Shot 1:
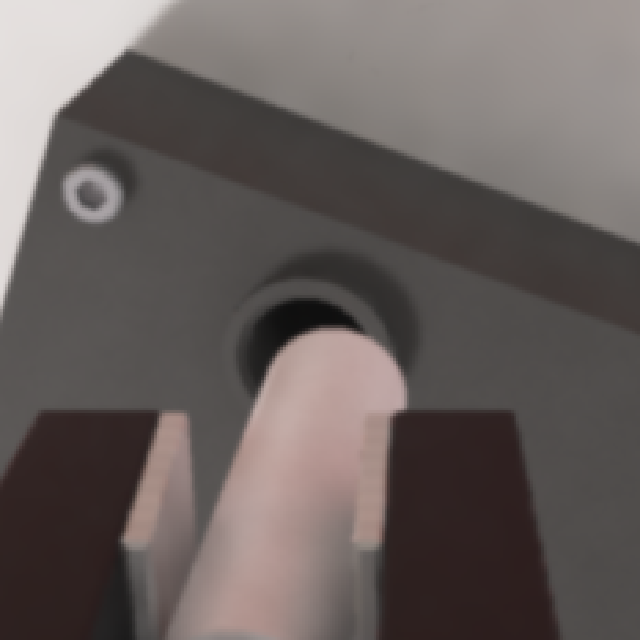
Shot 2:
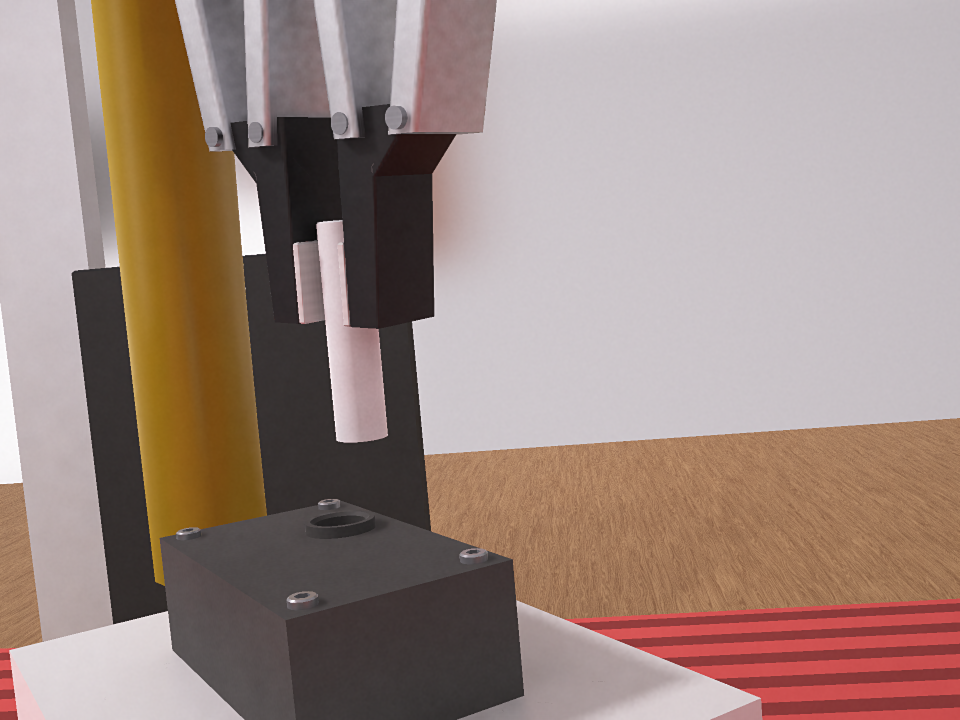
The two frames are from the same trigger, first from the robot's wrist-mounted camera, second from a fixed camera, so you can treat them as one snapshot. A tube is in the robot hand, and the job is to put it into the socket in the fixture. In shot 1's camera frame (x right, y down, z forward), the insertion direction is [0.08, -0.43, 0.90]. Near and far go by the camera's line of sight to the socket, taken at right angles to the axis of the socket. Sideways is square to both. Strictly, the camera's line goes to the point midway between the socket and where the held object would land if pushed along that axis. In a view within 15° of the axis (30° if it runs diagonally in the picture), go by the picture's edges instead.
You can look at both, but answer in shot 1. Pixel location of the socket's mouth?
[307, 360]
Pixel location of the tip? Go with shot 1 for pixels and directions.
[335, 394]
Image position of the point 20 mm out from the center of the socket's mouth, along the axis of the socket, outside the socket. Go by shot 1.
[271, 447]
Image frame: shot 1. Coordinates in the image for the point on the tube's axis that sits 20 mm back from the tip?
[304, 499]
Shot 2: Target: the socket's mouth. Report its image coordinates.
[339, 518]
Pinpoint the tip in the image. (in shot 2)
[362, 437]
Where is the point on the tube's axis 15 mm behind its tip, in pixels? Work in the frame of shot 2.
[356, 372]
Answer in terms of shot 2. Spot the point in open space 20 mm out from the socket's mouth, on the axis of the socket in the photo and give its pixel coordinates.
[331, 433]
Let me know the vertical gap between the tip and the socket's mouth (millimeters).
18
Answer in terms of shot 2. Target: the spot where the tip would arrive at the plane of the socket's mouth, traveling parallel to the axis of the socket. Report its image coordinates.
[369, 515]
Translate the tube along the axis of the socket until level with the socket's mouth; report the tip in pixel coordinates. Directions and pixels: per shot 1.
[363, 318]
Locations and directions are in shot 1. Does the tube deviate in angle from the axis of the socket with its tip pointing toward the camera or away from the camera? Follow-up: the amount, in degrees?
0°
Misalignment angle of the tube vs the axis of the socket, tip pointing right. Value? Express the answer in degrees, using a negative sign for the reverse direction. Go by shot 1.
-1
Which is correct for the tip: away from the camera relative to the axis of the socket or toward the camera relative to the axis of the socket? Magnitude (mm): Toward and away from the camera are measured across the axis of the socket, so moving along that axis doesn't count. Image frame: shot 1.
6 mm toward
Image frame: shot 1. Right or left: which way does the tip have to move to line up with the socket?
left
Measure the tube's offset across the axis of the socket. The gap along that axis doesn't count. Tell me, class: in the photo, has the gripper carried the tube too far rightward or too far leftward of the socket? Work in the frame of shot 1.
It has carried it too far rightward.
